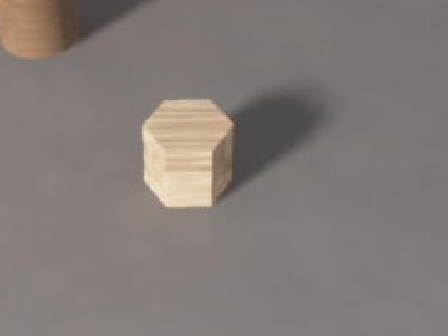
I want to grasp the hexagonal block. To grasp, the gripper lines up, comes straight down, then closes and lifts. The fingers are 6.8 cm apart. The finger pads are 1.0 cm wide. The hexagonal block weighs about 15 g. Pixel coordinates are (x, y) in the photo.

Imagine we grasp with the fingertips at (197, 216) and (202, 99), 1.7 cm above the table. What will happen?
It's held firmly, and lifts cleanly.
